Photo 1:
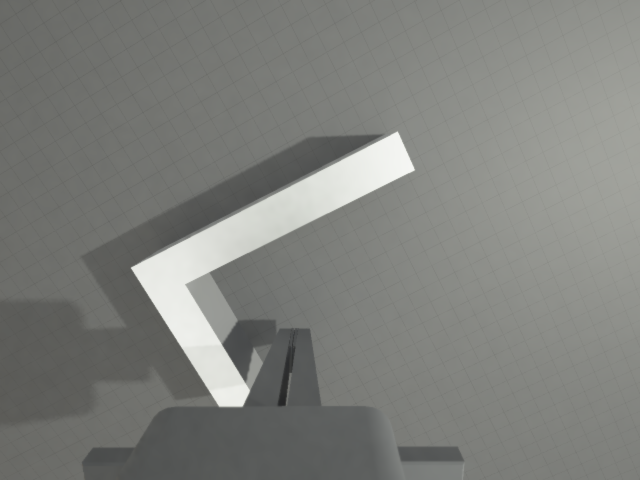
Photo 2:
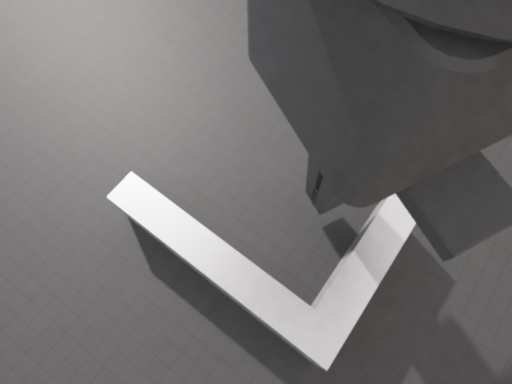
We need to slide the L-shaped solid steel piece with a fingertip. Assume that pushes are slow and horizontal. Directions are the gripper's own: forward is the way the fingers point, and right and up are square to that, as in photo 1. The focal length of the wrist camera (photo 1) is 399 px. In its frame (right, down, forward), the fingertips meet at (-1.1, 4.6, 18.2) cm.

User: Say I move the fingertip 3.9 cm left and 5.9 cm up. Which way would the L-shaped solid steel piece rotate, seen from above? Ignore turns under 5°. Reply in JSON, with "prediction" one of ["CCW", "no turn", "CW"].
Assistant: {"prediction": "CW"}

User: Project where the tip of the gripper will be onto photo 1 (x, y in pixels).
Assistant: (201, 213)

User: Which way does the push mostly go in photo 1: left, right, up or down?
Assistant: up

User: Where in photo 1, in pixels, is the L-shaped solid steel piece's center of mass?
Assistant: (252, 263)
